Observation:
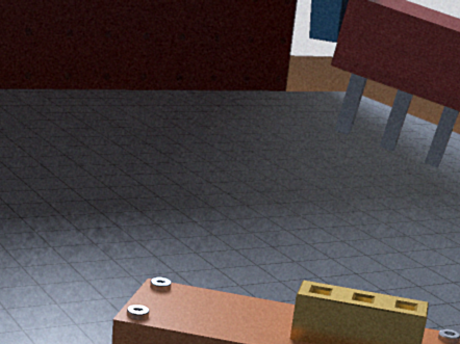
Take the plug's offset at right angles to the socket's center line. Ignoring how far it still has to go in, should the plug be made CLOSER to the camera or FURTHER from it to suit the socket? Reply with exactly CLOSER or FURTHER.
FURTHER
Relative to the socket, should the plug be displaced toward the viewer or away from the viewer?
Away from the viewer
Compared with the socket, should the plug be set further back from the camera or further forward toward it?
Further back
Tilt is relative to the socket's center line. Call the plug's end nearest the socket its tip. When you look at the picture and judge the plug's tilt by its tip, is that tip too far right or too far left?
The tip is too far left.
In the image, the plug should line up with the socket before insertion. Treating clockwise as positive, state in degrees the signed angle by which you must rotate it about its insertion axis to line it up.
-7°
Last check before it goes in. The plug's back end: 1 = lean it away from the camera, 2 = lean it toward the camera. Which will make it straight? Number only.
1
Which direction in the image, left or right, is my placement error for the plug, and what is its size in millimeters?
Left, 0.6 mm
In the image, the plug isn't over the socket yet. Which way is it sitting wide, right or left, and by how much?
Left, 0.6 mm
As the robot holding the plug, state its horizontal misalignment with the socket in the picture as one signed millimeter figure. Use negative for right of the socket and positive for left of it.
+0.6 mm
